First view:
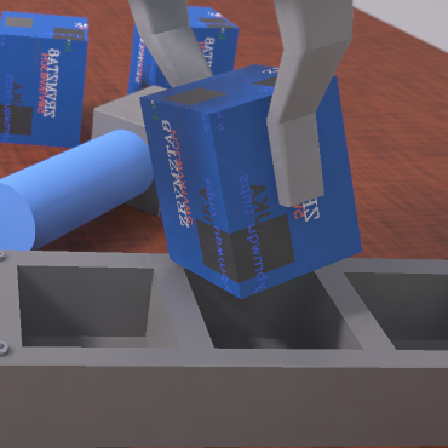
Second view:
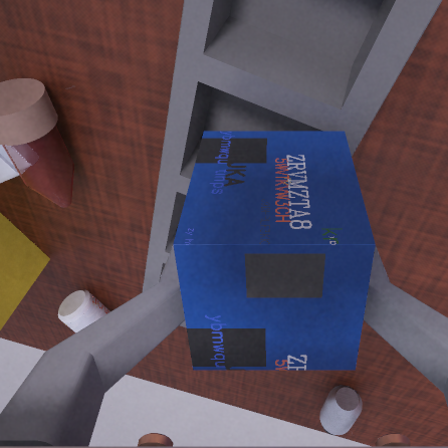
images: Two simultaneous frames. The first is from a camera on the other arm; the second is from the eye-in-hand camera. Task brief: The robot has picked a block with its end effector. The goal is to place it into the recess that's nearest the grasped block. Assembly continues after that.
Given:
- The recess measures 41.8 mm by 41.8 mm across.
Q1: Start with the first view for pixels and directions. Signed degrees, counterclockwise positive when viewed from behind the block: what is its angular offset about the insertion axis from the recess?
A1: +17.9

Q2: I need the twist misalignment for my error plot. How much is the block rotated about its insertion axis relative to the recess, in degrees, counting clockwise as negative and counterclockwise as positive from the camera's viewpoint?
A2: 17.9°

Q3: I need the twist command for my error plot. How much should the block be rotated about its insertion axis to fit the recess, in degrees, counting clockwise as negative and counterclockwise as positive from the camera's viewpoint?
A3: -17.9°

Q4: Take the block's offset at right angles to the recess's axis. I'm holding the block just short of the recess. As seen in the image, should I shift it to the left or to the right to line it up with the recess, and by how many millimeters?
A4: To the right, 4.1 mm

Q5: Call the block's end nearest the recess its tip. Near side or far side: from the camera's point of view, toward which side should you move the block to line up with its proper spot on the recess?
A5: Near side

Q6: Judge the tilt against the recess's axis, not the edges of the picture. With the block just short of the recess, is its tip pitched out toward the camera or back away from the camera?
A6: Out toward the camera

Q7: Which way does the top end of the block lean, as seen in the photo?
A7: Left

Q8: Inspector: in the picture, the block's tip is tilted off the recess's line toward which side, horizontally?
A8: Right

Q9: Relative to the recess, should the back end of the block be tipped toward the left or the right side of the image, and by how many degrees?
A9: Toward the right side, 17.4 degrees
